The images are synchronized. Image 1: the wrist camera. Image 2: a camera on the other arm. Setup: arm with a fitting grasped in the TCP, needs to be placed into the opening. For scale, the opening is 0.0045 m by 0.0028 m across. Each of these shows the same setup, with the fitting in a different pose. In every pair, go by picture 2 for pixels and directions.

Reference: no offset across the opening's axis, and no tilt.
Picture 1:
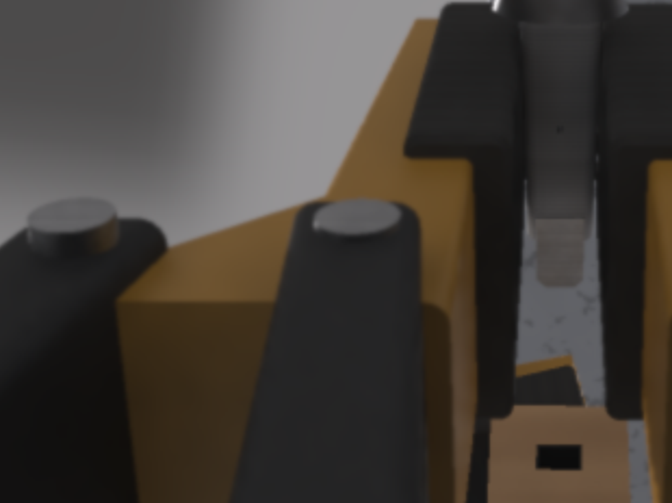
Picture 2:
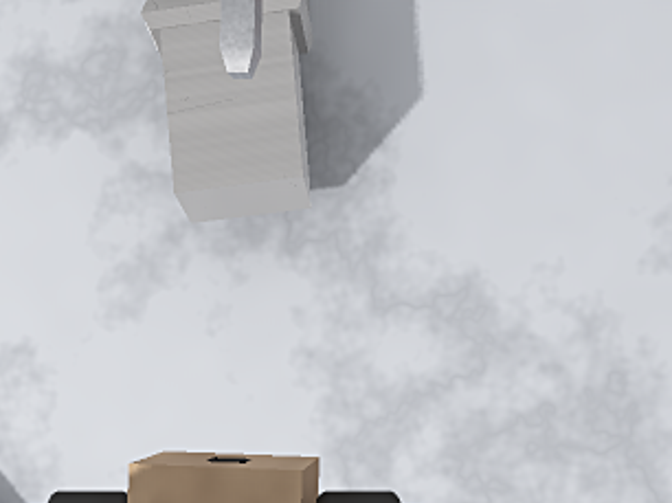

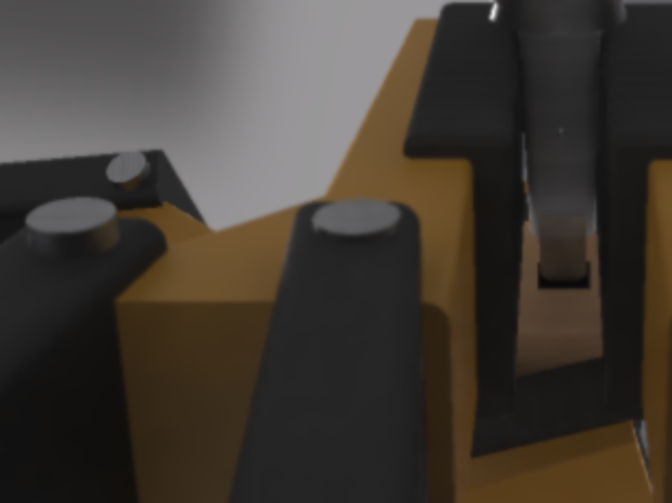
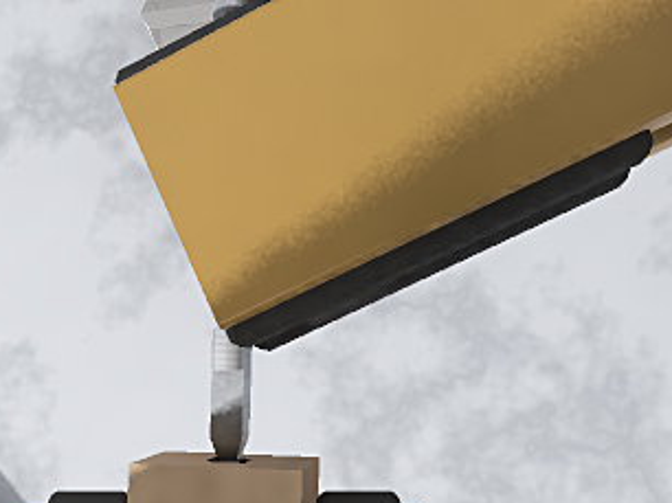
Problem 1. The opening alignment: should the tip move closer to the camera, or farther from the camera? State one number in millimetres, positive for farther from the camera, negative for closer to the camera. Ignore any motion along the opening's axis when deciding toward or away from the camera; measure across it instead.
0.0
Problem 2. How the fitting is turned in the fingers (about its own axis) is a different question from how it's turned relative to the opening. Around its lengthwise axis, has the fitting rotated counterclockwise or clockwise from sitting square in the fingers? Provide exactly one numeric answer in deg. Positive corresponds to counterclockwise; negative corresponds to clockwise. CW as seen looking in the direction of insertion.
0
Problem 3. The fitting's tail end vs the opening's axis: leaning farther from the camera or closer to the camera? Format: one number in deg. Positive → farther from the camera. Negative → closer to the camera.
0
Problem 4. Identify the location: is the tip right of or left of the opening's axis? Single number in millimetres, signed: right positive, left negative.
0.0
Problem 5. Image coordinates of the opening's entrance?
(229, 460)

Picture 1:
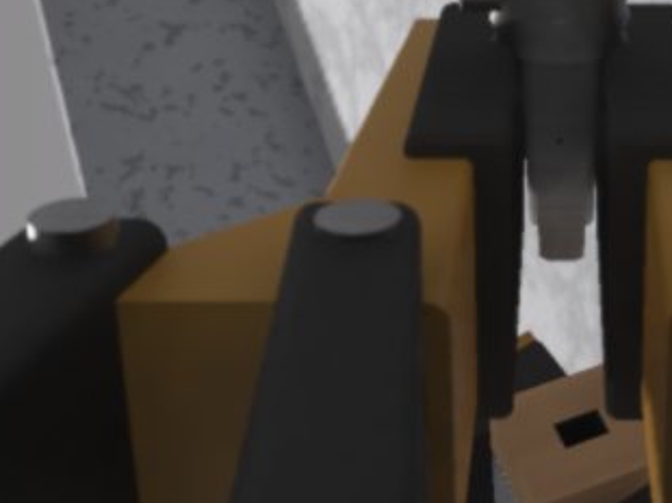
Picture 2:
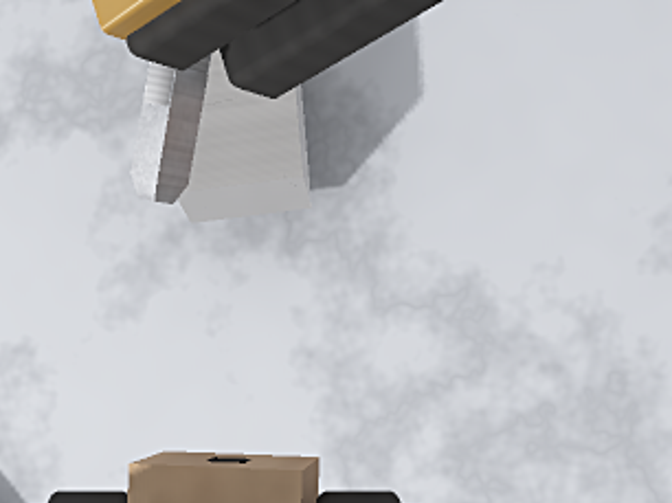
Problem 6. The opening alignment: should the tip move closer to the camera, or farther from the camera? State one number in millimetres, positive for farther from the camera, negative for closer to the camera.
-1.7
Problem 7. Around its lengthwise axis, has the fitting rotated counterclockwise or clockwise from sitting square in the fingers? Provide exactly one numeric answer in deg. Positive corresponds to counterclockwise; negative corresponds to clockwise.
0
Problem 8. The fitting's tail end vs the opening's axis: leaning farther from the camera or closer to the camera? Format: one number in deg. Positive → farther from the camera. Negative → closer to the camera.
-7
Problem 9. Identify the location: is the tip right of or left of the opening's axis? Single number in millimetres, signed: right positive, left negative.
-6.2
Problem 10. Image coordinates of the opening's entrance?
(229, 460)

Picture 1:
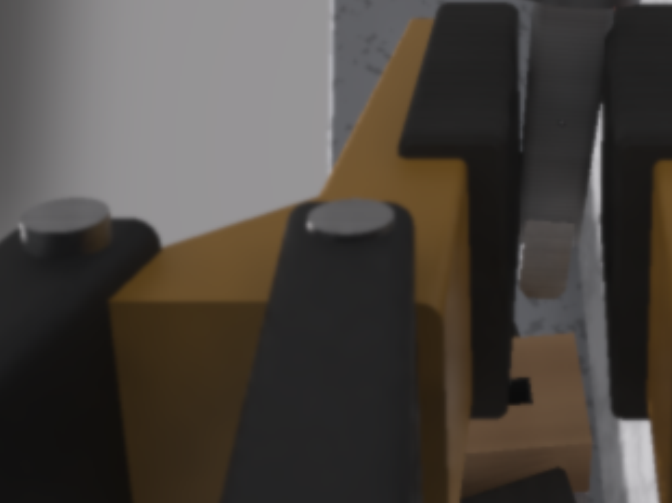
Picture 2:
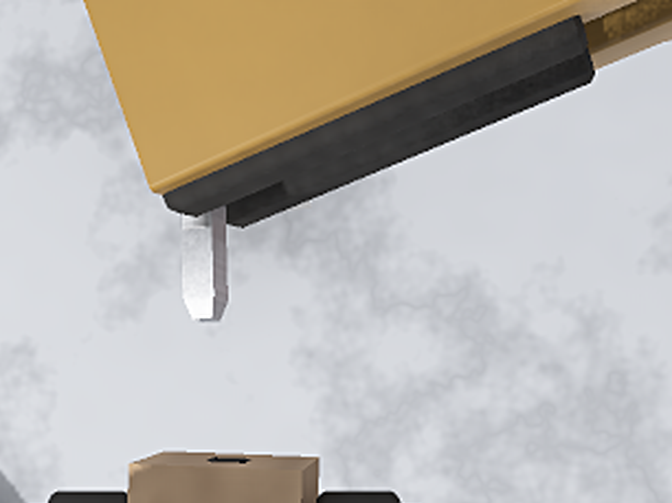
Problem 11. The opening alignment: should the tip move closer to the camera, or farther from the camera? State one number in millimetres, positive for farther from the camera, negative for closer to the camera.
-3.9
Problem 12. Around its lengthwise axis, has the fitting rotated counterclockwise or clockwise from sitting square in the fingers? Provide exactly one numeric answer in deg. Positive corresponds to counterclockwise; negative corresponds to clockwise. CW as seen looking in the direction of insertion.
0
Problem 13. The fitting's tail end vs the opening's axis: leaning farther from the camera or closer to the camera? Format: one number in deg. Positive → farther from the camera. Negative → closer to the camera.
5
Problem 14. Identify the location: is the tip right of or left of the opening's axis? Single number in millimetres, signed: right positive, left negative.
-2.1
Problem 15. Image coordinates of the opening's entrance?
(229, 460)

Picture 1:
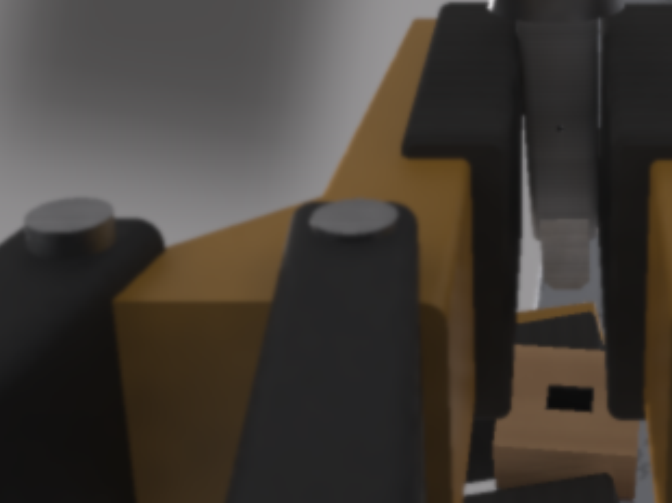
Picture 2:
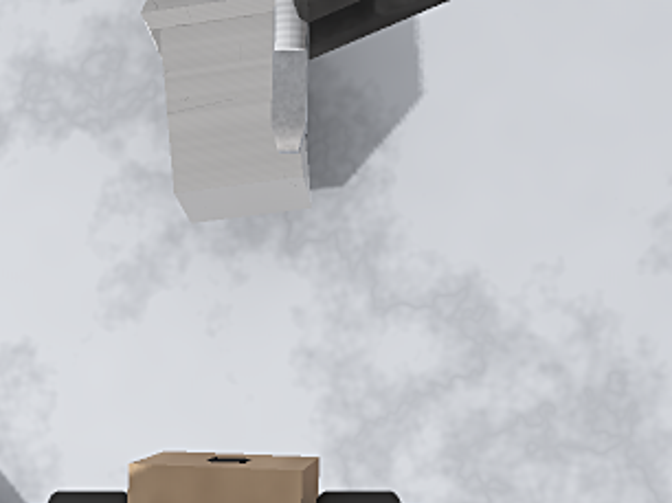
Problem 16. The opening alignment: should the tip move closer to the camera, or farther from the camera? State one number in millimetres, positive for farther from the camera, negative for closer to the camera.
0.5
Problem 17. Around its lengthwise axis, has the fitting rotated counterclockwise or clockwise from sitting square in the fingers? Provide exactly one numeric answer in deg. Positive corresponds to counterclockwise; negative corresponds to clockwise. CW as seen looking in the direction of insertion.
-1
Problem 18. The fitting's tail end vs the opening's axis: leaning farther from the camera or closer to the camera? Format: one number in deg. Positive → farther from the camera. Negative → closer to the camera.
-1
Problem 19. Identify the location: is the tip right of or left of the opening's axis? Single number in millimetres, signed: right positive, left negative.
3.9
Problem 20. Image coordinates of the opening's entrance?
(229, 460)
